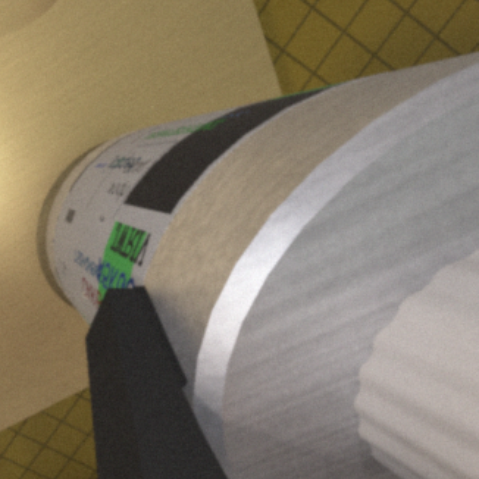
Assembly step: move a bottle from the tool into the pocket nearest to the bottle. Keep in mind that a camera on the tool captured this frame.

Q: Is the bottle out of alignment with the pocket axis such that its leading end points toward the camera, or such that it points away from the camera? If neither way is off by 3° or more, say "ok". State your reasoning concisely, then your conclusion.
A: If it were straight, the bottle would be seen about 27° from end-on
It's seen about 25° from end-on
Its tail end leans 27 - 25 = 2° toward the camera, so its leading end points away from the camera
Answer: ok

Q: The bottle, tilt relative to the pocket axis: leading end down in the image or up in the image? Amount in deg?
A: up, 3°

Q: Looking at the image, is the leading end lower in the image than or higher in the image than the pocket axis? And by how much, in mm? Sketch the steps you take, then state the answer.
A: Leading end at (142, 232), pocket at (127, 233)
Gap along the axis ≈ 10.6 mm
Pushed straight in, it lands at (128, 228)
Its miss has a component of 4.8 px up in the image
Scale that way ≈ 2.94 px/mm
Offset = 4.8 / 2.94 = 1.6 mm
Answer: higher, 1.6 mm

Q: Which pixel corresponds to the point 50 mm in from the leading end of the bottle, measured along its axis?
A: (243, 269)

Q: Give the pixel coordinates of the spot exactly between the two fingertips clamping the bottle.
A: (331, 307)

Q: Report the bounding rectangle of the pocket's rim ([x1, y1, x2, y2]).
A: [36, 135, 220, 319]
